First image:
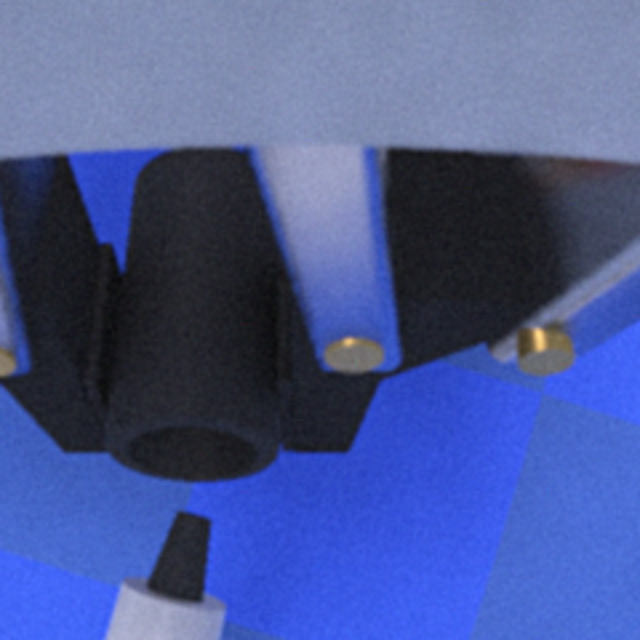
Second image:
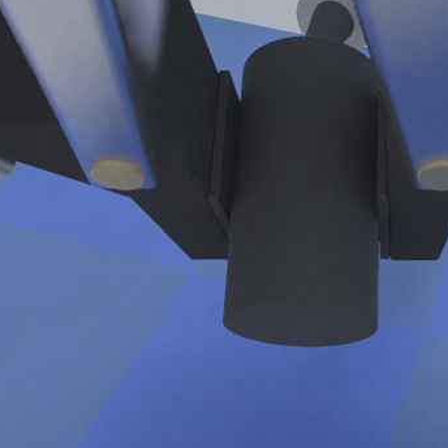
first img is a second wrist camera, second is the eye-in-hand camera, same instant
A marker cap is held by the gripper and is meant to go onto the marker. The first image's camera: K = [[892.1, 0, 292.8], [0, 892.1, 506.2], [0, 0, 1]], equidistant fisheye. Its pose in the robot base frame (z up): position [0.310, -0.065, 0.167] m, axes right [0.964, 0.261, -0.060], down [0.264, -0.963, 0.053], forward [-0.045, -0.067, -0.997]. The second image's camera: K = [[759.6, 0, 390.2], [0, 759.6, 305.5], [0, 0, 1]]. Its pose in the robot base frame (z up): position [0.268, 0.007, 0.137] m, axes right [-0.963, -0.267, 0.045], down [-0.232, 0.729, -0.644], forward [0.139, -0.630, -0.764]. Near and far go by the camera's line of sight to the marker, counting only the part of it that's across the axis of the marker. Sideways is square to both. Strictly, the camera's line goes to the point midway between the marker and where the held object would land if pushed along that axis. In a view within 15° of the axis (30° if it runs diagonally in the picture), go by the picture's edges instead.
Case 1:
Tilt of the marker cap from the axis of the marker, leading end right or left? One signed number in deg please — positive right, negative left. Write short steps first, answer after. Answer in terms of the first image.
Leading end at [192, 453]
30 mm back along its center line: [207, 201]
If it were straight, that would be at [274, 157]
The difference has a component of 56.7 px left
At about 9.63 px/mm, that's 56.7 / 9.63 = 5.9 mm
Its back end leans asin(5.9 / 30) = 11° that way, so its leading end points right
So: 11
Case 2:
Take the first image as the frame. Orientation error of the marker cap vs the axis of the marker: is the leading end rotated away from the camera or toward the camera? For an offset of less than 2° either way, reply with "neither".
Toward
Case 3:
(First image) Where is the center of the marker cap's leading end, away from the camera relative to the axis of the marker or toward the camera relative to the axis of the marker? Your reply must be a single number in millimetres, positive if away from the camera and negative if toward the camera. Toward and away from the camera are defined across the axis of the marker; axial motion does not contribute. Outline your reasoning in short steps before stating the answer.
The first image: leading end at [192, 453], marker at [194, 515]
The second image: leading end at [312, 79], marker at [313, 52]
Let g be the gap along the axis, d the offset away from the first image's camera, and s the offset to the right in the first image
s ≈ -1.7 mm
In the first image it looks 5.6 mm out along the axis: 0.99 g + 0.1 d = 5.6
In the second image it looks 1.5 mm across the axis (right is positive): 0.63 d - 0.78 s = 1.5
Solving: g = 5.6 mm, d = 0.3 mm
So: 0.3
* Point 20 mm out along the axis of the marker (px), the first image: [249, 312]
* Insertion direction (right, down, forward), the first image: [-0.26, 0.96, 0.07]
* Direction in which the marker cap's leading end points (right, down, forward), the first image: [-0.01, 0.95, -0.32]
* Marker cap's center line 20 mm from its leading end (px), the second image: [305, 230]
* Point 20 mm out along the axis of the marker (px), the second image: [253, 147]
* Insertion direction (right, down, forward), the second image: [0.27, -0.73, 0.63]
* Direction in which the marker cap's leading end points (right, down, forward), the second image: [0.01, -0.95, 0.32]
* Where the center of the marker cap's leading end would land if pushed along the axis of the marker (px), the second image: [327, 54]
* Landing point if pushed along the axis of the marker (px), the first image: [177, 510]
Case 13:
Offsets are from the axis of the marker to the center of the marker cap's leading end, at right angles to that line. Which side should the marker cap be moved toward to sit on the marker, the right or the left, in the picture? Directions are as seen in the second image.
left
